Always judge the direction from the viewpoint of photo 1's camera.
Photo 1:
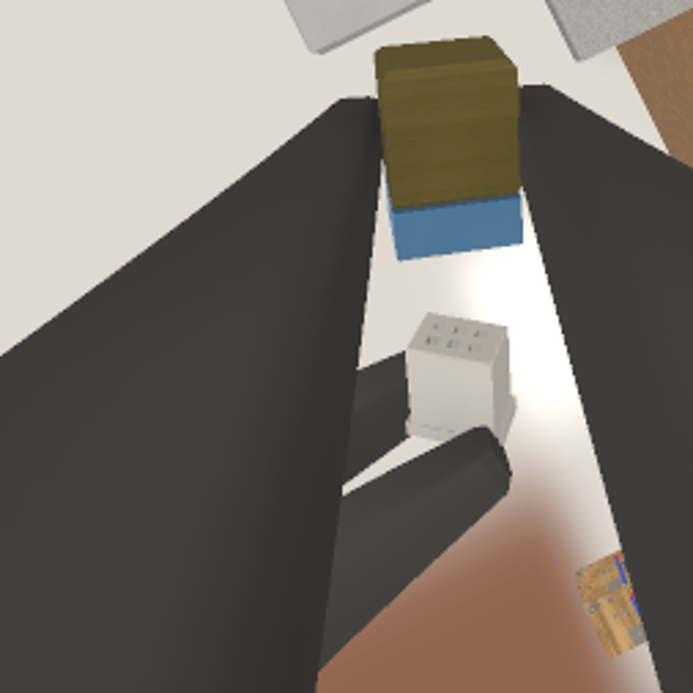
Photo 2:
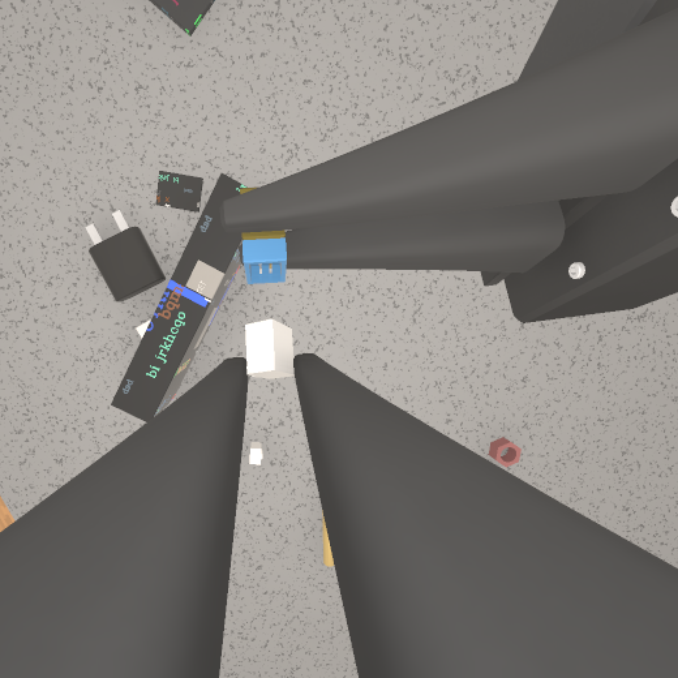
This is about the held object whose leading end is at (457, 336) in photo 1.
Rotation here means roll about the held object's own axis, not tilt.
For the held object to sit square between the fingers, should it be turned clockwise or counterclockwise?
Counterclockwise
